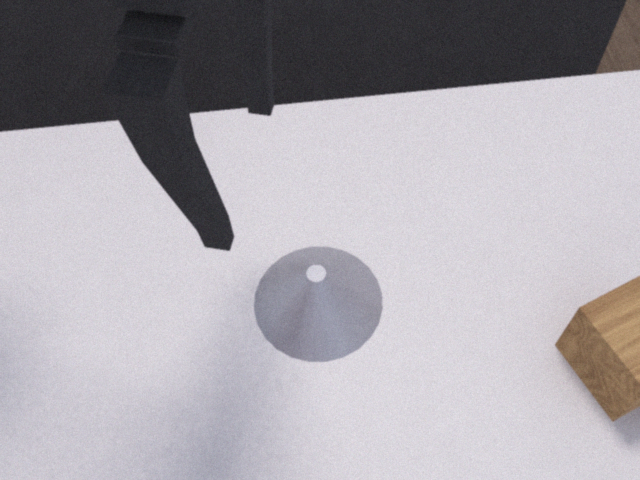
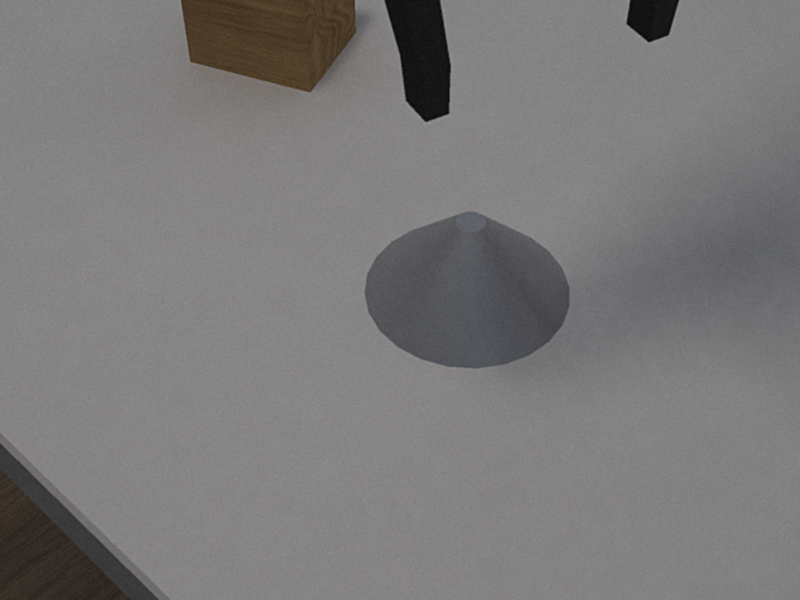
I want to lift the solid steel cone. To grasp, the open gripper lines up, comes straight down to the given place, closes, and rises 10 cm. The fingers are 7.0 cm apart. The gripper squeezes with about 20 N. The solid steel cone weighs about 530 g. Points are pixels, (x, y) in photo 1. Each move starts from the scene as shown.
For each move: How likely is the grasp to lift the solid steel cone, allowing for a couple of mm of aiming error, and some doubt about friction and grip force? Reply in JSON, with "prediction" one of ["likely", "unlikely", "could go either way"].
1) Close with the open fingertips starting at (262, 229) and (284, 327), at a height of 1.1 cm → {"prediction": "unlikely"}
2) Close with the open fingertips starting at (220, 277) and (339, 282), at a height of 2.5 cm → {"prediction": "unlikely"}
